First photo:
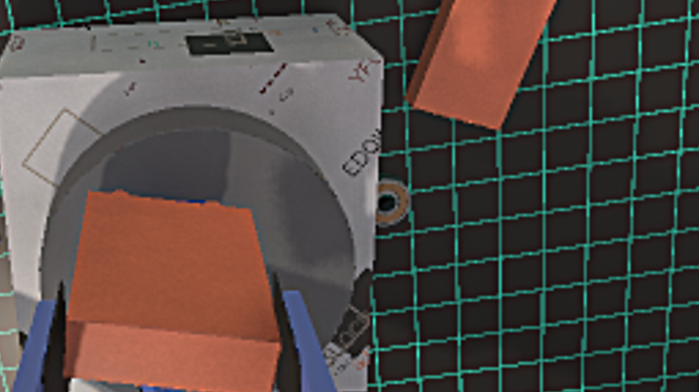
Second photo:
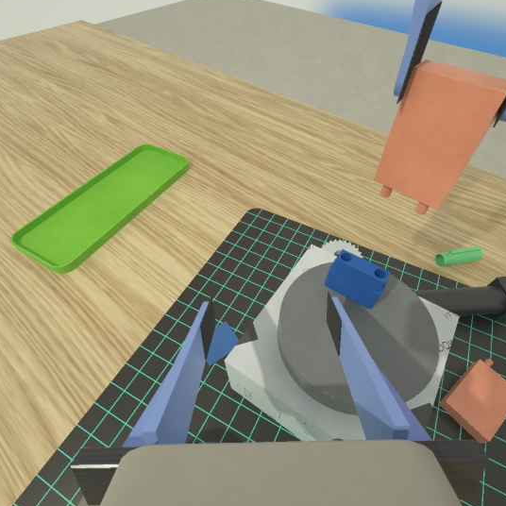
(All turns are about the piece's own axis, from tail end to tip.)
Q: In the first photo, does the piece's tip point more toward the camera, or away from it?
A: away
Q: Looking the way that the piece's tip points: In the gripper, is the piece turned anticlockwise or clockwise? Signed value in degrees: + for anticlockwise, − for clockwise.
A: -9
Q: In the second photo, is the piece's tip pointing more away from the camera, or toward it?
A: away
